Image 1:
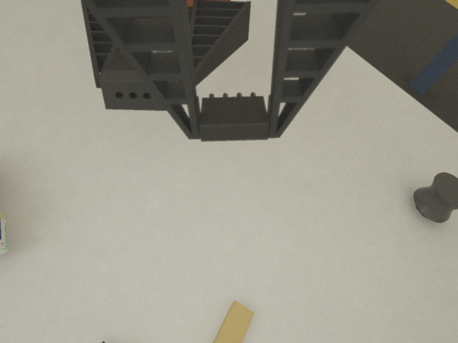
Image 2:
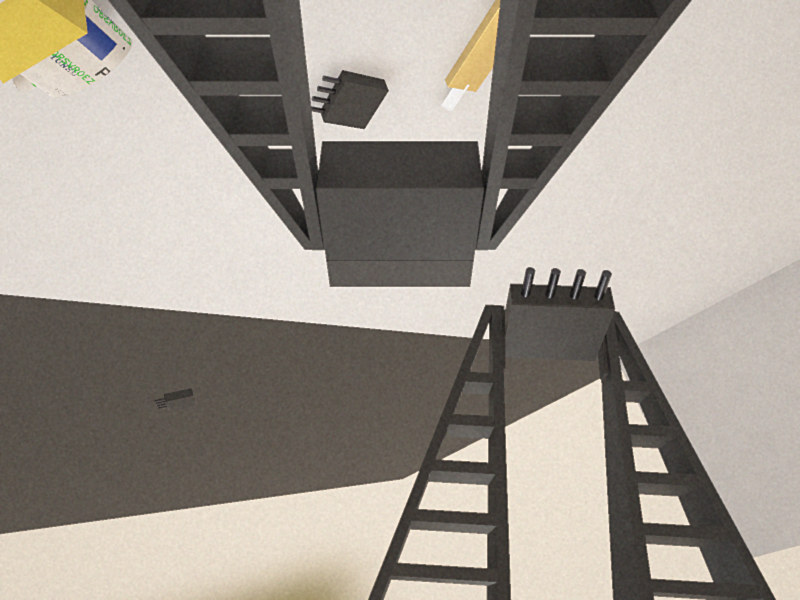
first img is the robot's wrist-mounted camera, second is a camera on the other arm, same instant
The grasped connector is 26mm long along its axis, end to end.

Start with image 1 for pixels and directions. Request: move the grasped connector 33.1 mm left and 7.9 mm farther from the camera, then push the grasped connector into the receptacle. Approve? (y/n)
No. Tilt the grasped connector's tail end 2.5 degrees farther from the camera, pivoting on its tip. Twist it 3.3 degrees clockwise, as seen from its tail end. Then make that move, and push it straight in.
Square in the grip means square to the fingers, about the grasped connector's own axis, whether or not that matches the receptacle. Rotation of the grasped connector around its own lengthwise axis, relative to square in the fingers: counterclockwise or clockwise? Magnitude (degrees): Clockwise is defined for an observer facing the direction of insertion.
0.1 degrees counterclockwise
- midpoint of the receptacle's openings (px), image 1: (140, 96)
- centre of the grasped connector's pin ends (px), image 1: (232, 95)
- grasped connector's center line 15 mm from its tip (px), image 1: (233, 115)
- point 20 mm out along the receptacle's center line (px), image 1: (129, 126)
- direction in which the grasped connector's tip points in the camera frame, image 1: [-0.02, -0.62, 0.79]
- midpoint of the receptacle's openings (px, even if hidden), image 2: (400, 264)
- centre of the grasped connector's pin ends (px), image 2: (568, 271)
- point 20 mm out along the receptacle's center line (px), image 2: (400, 322)
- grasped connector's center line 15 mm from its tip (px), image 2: (555, 318)
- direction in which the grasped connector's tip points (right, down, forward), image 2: [-0.01, -0.65, -0.76]
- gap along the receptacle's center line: 0.3 mm
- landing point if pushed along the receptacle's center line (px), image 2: (568, 271)
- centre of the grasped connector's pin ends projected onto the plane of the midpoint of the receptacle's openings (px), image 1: (232, 94)
